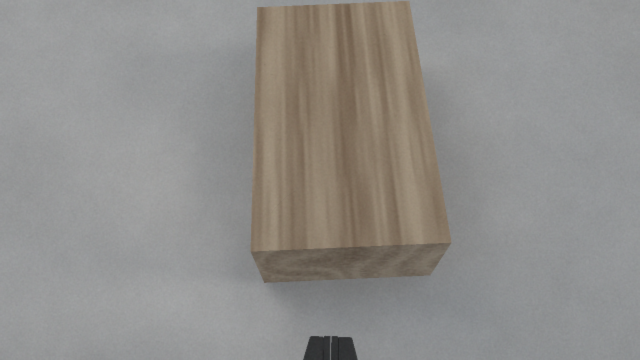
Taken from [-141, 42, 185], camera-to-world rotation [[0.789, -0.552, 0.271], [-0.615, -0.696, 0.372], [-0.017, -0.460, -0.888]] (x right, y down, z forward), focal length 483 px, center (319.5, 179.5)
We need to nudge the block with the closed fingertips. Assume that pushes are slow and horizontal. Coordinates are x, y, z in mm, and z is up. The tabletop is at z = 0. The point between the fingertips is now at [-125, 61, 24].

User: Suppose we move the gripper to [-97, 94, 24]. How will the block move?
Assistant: It slides along with almost no turn.

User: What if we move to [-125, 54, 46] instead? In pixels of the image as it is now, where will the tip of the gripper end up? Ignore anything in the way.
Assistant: [347, 351]

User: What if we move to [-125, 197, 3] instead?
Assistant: [147, 108]

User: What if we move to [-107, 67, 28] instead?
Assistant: [364, 290]

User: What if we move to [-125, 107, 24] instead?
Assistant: [250, 237]
